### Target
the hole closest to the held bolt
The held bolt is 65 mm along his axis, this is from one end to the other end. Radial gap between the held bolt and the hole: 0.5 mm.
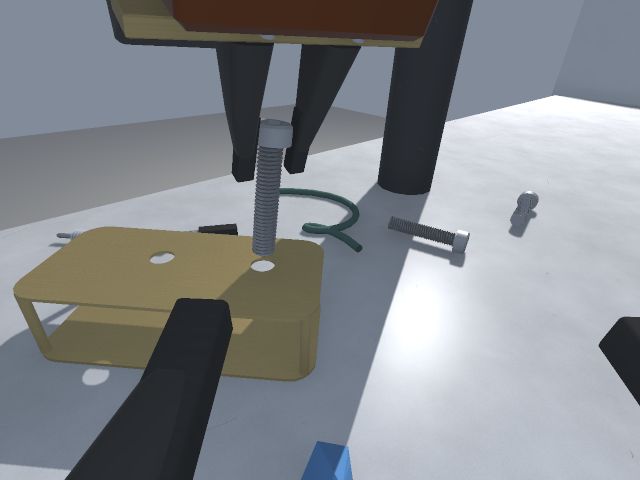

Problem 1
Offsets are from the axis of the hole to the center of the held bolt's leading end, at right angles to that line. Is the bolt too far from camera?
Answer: No
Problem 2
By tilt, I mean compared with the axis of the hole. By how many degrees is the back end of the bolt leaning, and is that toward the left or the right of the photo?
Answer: 5°, toward the right.
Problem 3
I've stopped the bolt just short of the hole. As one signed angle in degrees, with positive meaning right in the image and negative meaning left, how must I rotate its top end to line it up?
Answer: -5°
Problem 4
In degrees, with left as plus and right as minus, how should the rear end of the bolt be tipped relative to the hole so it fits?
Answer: +5°
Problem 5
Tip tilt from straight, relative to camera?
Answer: 2° toward the camera.
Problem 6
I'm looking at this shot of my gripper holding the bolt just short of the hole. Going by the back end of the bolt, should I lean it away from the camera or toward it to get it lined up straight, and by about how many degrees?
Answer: Toward the camera, 2°
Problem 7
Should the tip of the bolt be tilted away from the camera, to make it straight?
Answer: Yes
